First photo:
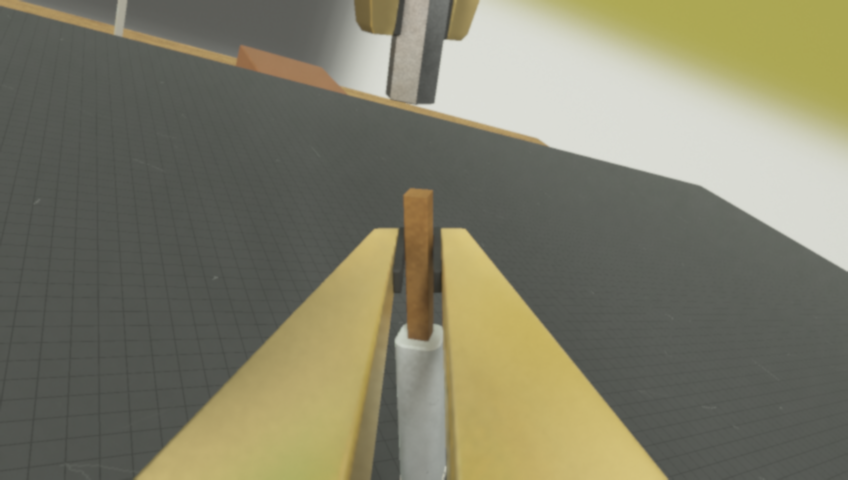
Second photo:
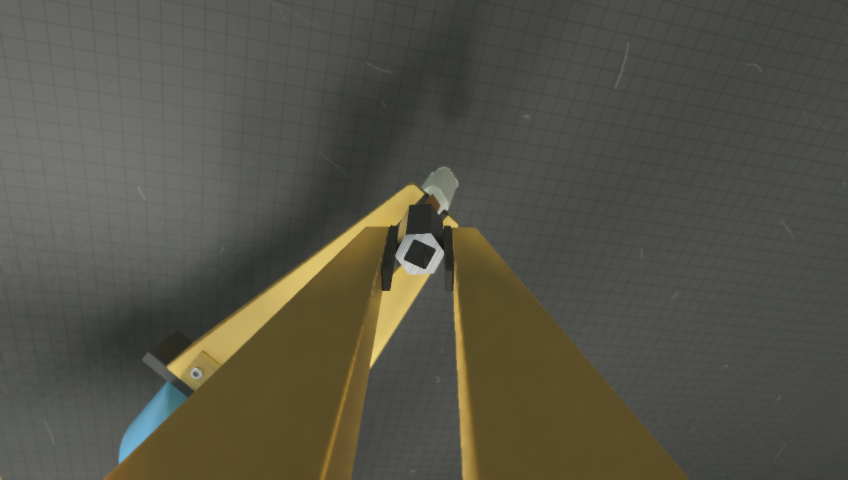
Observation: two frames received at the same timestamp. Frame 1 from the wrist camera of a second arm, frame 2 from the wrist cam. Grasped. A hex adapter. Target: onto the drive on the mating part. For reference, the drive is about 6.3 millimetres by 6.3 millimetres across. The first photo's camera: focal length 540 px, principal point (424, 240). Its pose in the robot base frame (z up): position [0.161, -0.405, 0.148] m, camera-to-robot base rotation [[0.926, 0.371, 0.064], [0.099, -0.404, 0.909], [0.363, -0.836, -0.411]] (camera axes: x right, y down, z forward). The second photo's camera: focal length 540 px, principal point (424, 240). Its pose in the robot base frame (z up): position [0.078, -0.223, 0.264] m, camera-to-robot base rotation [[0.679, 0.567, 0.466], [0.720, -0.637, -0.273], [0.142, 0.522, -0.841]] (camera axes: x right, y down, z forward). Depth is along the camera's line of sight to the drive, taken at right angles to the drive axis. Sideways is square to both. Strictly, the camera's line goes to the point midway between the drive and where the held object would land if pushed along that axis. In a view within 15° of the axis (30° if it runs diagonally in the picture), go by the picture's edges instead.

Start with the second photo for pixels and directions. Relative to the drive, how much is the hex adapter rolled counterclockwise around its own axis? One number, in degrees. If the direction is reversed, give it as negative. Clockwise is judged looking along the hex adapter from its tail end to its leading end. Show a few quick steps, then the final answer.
Across its leading end, its midline runs from (404, 213) to (438, 229)
Matched to the drive, that would run from (410, 206) to (431, 236)
So it's rolled about 30° counterclockwise
Answer: 30

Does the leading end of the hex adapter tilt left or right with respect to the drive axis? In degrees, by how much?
Left, 8°

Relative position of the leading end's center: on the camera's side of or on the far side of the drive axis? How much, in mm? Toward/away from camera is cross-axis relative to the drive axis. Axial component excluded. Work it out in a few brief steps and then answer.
The second photo: leading end at (421, 221), drive at (417, 228)
The first photo: leading end at (409, 99), drive at (418, 193)
Let g be the gap along the axis, d the offset away from the second photo's camera, and s the offset to the right in the second photo
s ≈ 0.1 mm
In the second photo it looks -2.5 mm out along the axis: 0.28 g + 0.96 d = -2.5
In the first photo it looks 23.9 mm out along the axis: 0.95 g - 0.32 d + 0.07 s = 23.9
Solving: g = 22.1 mm, d = -9.1 mm
Answer: Camera's side, 9.1 mm

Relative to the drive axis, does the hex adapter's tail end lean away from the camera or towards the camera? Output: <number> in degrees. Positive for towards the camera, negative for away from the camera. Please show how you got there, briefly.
Leading end at (421, 221)
20 mm back along its center line: (420, 246)
If it were straight, that would be at (412, 238)
The difference has a component of 2.6 px away from the camera
At about 3.46 px/mm, that's 2.6 / 3.46 = 0.8 mm
Its tail end leans asin(0.8 / 20) = 2° that way, so its leading end points towards the camera
Answer: -2
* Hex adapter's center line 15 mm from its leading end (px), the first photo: (417, 37)
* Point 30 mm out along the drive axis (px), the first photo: (416, 72)
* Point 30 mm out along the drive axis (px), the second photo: (403, 253)
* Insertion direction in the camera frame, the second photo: [0.12, -0.27, 0.95]
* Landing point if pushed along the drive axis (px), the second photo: (429, 206)
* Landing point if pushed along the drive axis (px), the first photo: (411, 182)
